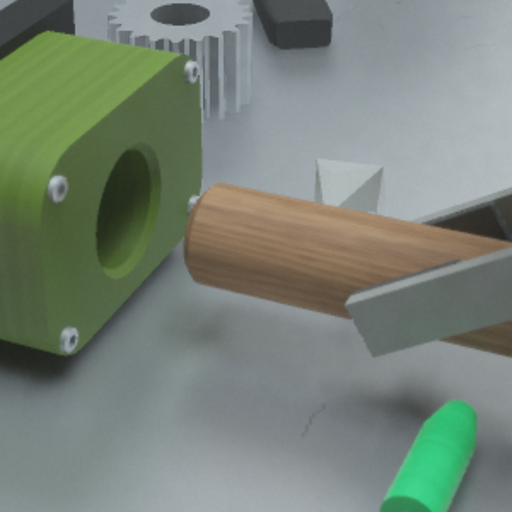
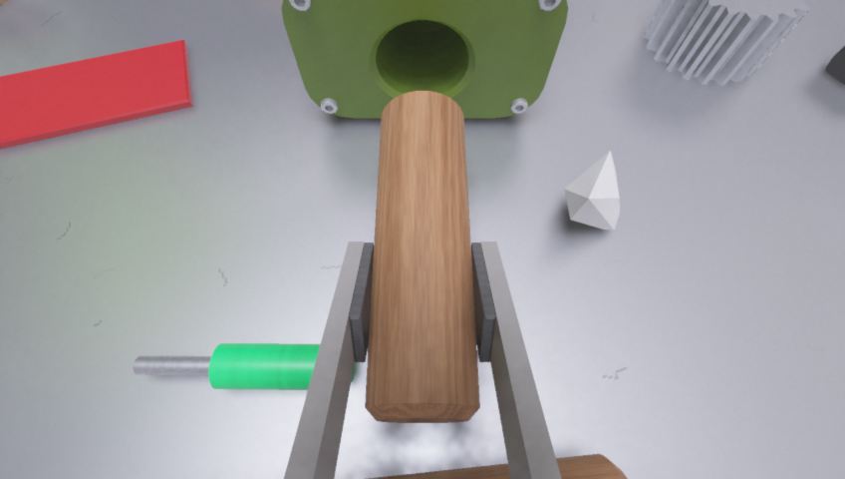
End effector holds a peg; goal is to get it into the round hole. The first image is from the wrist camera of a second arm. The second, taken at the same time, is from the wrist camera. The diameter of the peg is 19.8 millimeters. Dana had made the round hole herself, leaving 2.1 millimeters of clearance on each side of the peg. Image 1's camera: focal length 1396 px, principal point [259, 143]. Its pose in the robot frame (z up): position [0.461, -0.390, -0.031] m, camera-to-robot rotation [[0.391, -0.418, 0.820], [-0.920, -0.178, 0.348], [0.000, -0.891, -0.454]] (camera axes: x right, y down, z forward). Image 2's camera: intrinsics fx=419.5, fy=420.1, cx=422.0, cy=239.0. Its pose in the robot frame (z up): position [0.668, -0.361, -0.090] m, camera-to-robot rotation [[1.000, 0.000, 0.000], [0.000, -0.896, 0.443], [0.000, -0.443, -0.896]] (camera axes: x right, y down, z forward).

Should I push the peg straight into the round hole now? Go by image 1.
Yes. It's lined up and straight, so push it straight in.

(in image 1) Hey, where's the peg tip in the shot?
[201, 231]

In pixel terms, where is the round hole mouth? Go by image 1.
[129, 210]

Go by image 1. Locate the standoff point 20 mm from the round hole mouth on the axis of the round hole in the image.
[223, 231]

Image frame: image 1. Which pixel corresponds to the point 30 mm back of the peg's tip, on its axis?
[349, 264]

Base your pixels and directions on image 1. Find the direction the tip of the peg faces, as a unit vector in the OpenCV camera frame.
[-0.92, -0.18, 0.35]

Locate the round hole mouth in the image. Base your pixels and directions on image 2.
[422, 66]

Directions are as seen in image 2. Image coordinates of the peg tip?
[422, 115]

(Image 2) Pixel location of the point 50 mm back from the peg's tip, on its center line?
[422, 318]

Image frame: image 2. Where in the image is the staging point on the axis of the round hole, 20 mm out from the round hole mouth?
[422, 127]

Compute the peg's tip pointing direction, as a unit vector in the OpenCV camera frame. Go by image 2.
[0.00, -0.90, 0.44]

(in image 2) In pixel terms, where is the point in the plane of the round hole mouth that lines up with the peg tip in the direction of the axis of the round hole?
[422, 70]

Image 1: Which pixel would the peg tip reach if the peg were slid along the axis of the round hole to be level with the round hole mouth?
[130, 215]
